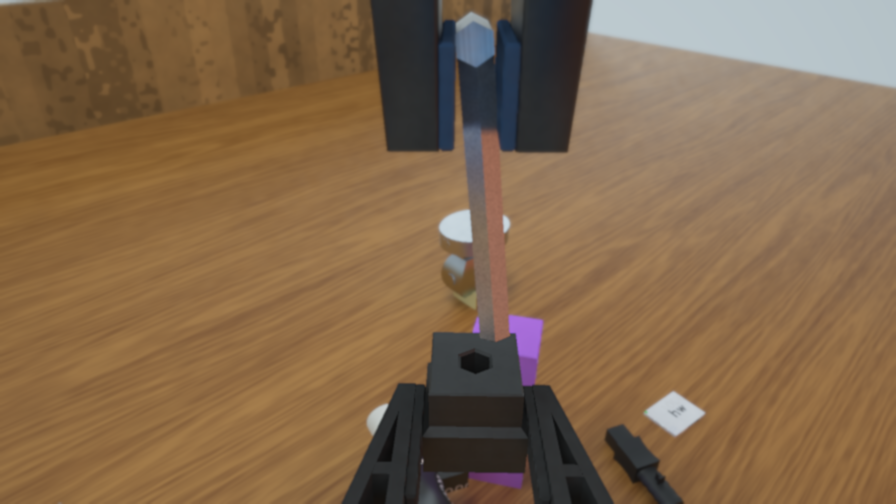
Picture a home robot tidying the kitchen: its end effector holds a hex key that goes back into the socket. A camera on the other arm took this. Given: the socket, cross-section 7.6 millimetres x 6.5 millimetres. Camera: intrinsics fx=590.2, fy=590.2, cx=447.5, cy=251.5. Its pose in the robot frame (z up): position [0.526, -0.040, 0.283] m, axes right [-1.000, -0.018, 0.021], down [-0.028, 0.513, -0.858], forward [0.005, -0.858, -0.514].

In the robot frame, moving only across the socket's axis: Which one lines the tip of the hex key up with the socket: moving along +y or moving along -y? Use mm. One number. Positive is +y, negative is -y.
-5.1

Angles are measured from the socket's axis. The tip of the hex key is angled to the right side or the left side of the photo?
It is angled to the right side.

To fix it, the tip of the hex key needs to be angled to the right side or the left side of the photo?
It needs to be angled to the left side.

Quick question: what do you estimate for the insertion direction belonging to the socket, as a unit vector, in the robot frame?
[-0.02, 0.01, -1.00]

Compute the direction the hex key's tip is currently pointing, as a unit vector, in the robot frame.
[-0.11, 0.10, -0.99]

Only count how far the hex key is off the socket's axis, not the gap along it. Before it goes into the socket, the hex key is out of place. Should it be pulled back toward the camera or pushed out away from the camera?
Pushed out

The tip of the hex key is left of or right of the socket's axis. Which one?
Right

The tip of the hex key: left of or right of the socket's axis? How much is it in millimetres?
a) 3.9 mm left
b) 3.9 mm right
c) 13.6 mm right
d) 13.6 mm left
b

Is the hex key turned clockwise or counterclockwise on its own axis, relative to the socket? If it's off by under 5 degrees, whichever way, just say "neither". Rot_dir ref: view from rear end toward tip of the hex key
neither

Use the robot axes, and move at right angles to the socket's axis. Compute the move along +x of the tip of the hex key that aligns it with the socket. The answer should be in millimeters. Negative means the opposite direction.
3.6

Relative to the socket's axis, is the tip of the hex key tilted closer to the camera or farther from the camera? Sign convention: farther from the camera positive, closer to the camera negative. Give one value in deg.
-5

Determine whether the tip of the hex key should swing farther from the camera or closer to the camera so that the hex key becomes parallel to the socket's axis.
Farther

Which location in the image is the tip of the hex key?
(494, 333)

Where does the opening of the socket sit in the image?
(475, 360)

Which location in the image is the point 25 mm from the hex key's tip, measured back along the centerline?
(486, 221)

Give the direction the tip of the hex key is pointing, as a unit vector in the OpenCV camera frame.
[0.09, 0.90, 0.42]

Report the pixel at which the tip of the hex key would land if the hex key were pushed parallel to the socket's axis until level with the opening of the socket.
(492, 376)
